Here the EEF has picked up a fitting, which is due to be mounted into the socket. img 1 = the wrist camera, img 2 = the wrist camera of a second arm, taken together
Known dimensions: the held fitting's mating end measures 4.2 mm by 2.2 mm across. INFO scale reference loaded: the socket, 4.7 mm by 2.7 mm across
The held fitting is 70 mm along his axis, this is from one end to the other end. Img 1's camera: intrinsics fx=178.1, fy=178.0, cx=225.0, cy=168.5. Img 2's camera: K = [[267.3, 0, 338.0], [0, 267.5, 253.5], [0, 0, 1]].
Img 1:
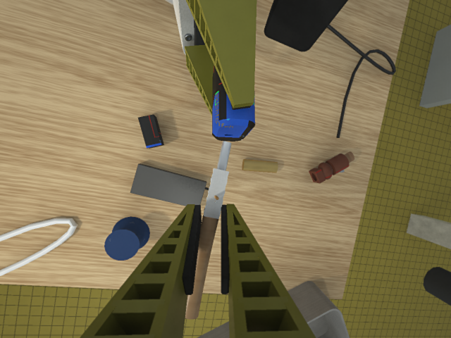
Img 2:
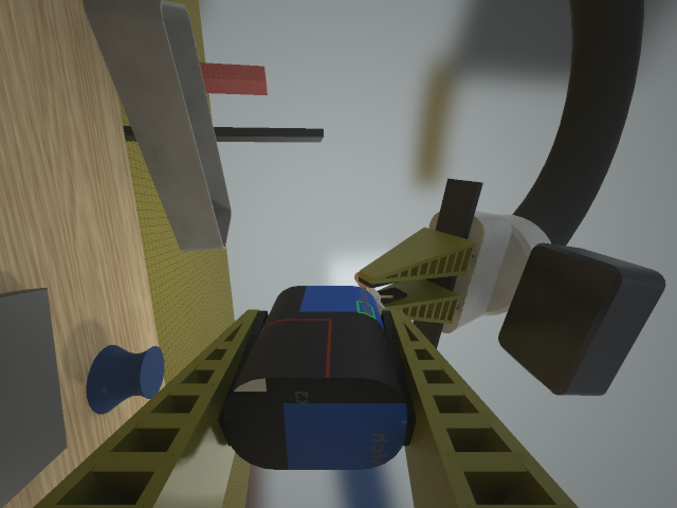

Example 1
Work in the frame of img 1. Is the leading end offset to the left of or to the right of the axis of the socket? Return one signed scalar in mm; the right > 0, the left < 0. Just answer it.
-0.8
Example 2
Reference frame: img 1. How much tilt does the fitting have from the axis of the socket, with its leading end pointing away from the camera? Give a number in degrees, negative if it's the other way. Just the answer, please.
-1.3
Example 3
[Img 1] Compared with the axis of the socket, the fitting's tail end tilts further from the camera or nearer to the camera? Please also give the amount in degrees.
1.3° further
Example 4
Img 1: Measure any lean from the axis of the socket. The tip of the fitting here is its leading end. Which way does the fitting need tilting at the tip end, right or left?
Left
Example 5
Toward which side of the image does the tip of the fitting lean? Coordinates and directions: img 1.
Right
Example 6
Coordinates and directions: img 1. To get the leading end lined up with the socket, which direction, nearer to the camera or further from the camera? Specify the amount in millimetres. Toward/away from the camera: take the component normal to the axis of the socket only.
22.2 mm further
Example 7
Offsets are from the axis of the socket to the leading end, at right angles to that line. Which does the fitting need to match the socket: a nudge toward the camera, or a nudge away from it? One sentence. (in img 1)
It needs a nudge away from the camera.
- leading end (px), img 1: (227, 142)
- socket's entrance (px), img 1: (228, 135)
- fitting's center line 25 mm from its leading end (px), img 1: (214, 200)
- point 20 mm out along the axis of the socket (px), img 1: (228, 170)
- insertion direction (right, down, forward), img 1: [0.00, -0.99, 0.13]
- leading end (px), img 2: (384, 313)
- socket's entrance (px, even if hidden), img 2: (321, 318)
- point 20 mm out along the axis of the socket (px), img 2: (324, 290)
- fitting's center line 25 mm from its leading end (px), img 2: (371, 295)
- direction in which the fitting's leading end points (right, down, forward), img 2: [0.06, 0.10, -0.99]
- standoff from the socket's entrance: 10.6 mm
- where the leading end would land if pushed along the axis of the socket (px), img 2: (389, 330)
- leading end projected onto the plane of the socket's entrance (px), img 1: (227, 118)
